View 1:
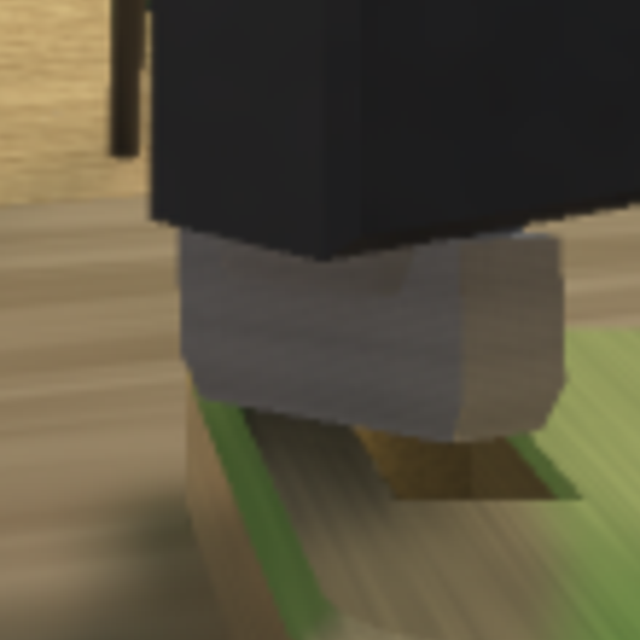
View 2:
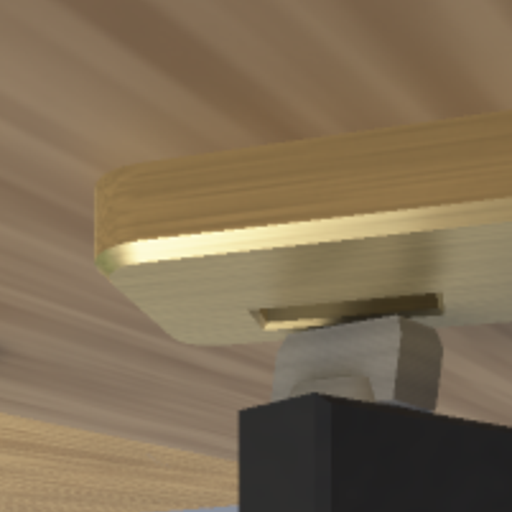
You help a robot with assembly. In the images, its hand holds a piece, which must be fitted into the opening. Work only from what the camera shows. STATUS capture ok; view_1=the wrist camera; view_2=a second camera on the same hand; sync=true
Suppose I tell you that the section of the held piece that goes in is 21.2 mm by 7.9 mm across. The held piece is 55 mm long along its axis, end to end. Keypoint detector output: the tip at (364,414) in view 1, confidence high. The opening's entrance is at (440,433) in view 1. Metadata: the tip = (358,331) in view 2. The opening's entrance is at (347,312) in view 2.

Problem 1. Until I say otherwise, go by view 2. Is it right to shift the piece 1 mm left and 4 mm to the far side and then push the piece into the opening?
No. That move goes the wrong way. Swing the piece's back end 7 degrees right, pivoting on its tip. Twist it 36 degrees clockwise, as seen from its back end. Shift the piece 1 mm left and 4 mm to the near side. Then slide it straight in.
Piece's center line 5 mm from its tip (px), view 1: (362,320)
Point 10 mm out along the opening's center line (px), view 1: (440,251)
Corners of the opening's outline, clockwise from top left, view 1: (333,381), (470,381), (566,494), (404,494)
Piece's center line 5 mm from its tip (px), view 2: (353,370)
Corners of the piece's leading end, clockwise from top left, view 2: (287,334), (397,315), (435,328), (324,345)
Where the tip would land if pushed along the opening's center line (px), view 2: (358,321)
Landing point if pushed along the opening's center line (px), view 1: (364,438)
